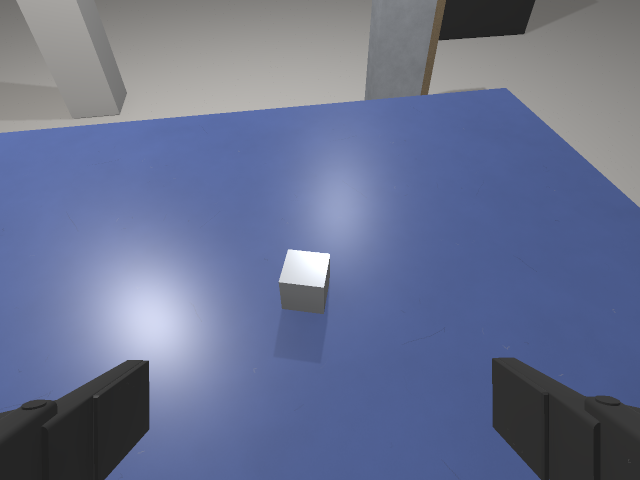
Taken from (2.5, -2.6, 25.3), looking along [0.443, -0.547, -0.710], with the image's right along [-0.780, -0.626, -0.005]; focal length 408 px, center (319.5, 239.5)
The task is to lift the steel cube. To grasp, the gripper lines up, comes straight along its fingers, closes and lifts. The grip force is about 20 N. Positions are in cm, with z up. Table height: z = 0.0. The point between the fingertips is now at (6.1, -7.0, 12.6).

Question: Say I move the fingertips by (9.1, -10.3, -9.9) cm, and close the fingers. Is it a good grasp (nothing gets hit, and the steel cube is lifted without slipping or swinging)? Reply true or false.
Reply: true
